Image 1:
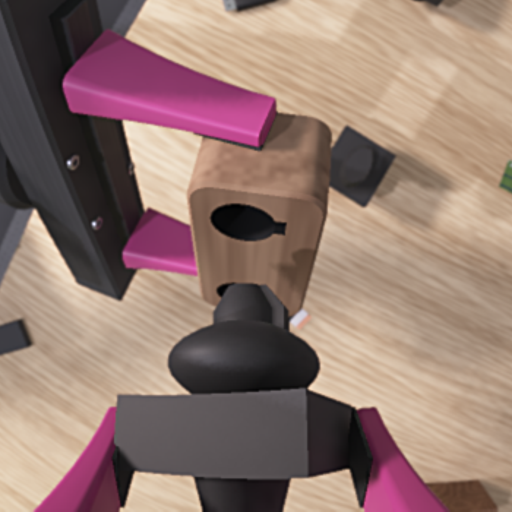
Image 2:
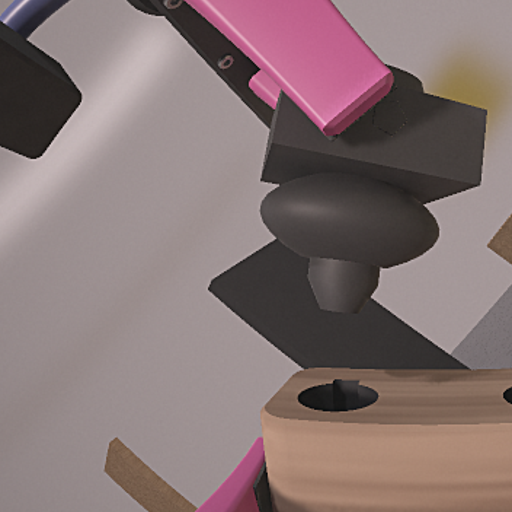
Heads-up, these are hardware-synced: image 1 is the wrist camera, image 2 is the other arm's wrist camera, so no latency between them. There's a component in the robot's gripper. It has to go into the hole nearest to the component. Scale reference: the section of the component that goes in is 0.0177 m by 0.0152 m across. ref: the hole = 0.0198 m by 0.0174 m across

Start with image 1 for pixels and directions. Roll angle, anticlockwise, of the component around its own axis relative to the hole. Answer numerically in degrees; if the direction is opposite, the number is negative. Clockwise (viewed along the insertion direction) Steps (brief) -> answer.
Across its tip, its midline runs from (227, 291) to (264, 285)
Matched to the hole, that would run from (225, 288) to (265, 288)
So it's rolled about 23° anticlockwise
So: +23

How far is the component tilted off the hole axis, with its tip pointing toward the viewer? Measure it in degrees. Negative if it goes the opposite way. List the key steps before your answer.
If it were straight, the component would be seen about 65° from end-on
It's seen about 71° from end-on
Its tail end leans 71 - 65 = 6° away from the viewer, so its tip points toward the viewer
So: +6

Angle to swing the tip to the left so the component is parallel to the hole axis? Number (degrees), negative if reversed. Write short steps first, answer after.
Tip at (245, 288)
50 mm back along its center line: (244, 501)
If it were straight, that would be at (205, 498)
The difference has a component of 40.5 px to the right
At about 4.84 px/mm, that's 40.5 / 4.84 = 8.4 mm
Its tail end leans asin(8.4 / 50) = 10° that way, so its tip points to the left
So: -10
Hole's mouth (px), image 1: (243, 223)
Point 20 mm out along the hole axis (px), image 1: (229, 292)
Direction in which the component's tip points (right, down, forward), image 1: [0.01, -0.83, 0.56]
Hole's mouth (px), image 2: (337, 396)
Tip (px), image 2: (339, 311)
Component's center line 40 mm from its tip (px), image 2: (363, 130)
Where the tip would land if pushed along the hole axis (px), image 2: (342, 390)
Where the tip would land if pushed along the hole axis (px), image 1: (256, 226)
